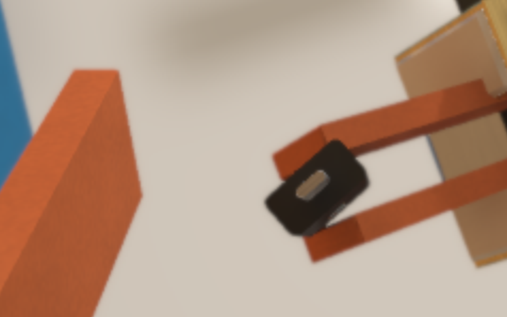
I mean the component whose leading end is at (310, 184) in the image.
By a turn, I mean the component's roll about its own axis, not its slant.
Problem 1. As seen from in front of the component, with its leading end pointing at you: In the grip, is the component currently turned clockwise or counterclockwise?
counterclockwise
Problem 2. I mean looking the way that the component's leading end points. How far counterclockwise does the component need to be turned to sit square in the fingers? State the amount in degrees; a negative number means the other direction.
20
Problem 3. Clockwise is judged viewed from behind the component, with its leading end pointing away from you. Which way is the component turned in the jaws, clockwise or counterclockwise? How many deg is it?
20 deg clockwise
